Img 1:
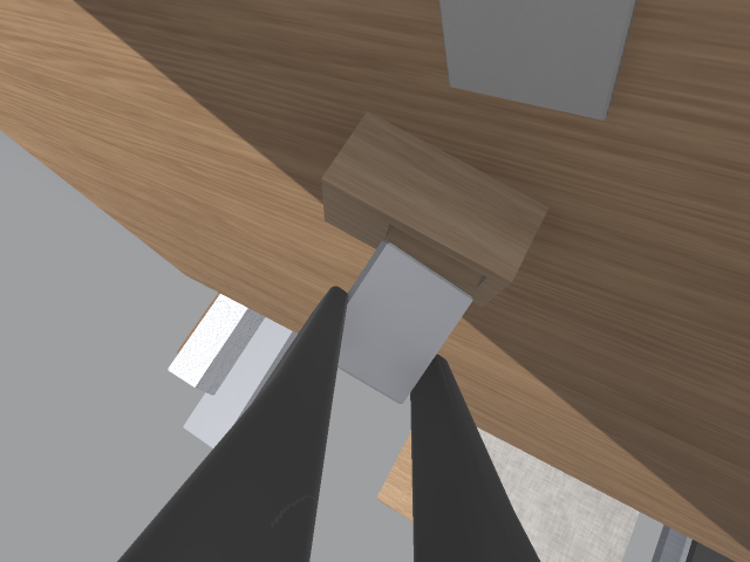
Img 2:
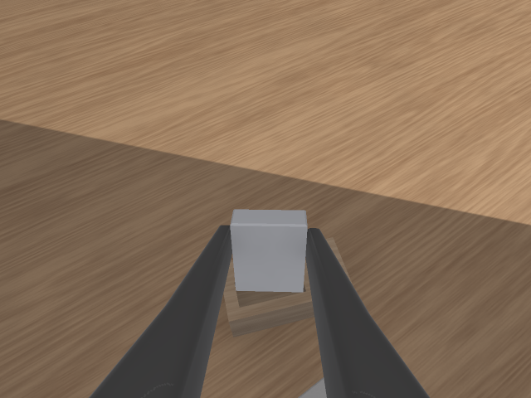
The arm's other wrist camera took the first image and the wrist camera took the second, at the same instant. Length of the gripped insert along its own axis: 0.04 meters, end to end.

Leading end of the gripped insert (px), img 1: (428,267)
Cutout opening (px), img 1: (433,257)
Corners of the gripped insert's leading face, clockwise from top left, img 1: (385,240), (390,242), (471,296), (462,290)
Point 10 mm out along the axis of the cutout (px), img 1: (418,283)
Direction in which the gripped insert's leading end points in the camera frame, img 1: [0.55, -0.83, -0.07]
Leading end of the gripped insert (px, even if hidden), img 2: (269,283)
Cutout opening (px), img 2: (269,286)
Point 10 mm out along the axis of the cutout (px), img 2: (270,278)
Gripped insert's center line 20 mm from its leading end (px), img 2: (269,252)
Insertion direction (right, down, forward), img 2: [0.01, 0.59, 0.81]
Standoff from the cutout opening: 3.9 mm
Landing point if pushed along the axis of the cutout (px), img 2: (269,286)
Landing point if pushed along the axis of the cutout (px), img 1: (433,257)

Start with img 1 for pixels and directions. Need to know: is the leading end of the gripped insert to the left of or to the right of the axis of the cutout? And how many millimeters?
0.1 mm right

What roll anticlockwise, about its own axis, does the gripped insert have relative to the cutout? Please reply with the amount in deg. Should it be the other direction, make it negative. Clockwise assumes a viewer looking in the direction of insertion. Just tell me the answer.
-16

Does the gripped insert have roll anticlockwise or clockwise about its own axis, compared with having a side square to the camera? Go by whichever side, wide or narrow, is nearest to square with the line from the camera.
Clockwise

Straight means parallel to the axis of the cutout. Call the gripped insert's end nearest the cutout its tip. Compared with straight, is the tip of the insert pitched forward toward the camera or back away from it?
The tip is pitched forward toward the camera.
